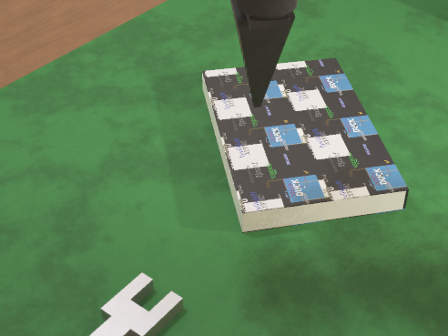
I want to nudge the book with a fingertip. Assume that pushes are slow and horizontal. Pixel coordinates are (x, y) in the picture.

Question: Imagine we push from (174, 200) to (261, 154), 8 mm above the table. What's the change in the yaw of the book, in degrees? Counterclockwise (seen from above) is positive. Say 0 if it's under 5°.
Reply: 0
